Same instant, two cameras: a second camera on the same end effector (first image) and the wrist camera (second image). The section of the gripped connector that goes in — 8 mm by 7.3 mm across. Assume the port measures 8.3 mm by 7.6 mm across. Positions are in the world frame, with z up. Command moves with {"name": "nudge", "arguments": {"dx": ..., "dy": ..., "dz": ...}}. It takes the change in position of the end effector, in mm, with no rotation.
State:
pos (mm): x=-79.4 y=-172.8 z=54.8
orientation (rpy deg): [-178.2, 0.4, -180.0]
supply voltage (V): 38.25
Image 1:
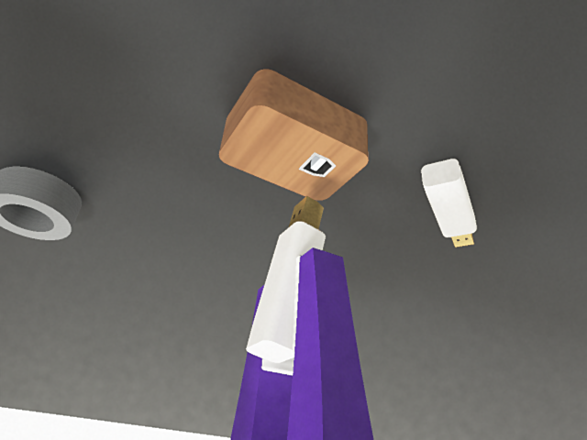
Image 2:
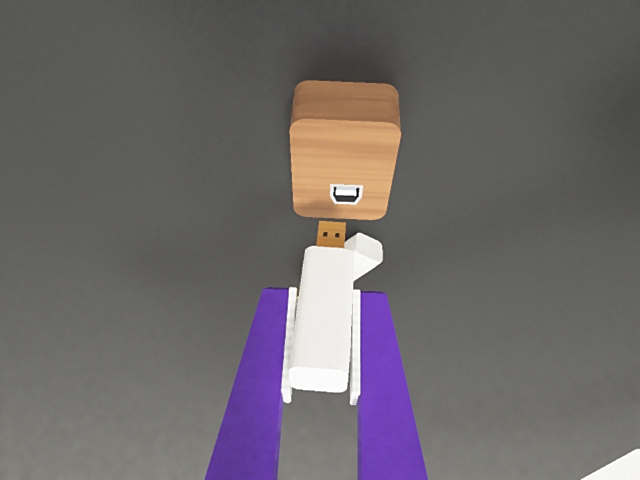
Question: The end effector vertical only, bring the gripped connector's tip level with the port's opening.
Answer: {"name": "nudge", "arguments": {"dx": 0.0, "dy": 0.0, "dz": -14.2}}
